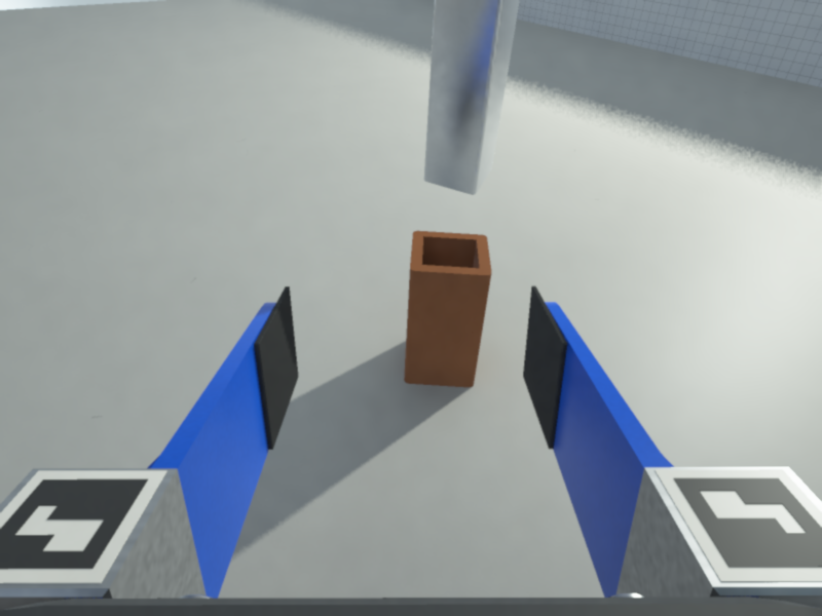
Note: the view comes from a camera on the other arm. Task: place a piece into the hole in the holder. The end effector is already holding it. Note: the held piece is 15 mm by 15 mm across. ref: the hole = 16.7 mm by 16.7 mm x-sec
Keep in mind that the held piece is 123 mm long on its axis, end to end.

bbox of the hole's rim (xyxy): [422, 236, 479, 268]
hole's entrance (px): [450, 251]

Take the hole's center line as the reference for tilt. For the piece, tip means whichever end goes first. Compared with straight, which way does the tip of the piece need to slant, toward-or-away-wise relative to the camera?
Toward the camera

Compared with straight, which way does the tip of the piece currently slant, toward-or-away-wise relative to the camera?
Away from the camera
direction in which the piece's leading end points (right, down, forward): [-0.03, 0.68, 0.73]

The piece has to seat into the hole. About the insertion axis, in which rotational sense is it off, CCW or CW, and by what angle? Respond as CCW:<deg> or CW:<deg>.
CW:22
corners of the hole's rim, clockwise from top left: [423, 236], [476, 239], [479, 268], [422, 264]
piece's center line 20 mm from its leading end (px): [466, 104]

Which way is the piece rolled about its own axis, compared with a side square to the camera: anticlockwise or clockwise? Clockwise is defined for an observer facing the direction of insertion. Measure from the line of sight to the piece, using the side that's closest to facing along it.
clockwise
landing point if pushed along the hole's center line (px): [450, 251]
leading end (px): [458, 173]
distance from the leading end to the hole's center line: 0.2 mm
